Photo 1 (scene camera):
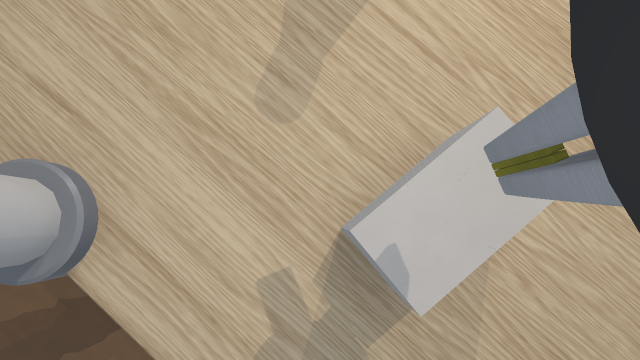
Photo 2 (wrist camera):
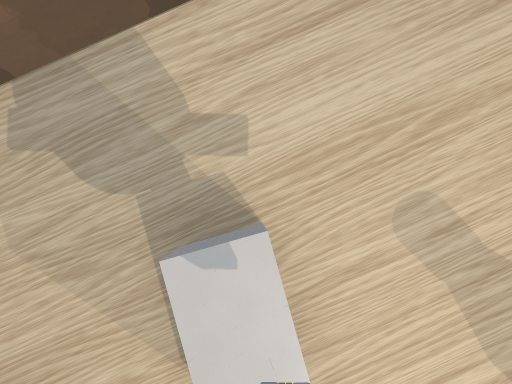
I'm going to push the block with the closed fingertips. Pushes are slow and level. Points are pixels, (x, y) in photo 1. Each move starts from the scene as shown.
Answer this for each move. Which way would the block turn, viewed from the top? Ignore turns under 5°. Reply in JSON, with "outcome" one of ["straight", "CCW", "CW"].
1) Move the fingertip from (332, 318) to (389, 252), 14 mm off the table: {"outcome": "straight"}
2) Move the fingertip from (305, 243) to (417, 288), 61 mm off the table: {"outcome": "CCW"}
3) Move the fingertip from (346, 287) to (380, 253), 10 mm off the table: {"outcome": "straight"}
